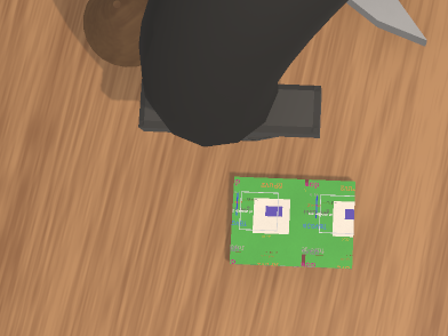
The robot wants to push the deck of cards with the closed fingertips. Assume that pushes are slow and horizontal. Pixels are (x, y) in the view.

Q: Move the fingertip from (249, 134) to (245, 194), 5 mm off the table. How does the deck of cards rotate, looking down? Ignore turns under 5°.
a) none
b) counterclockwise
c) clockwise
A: b
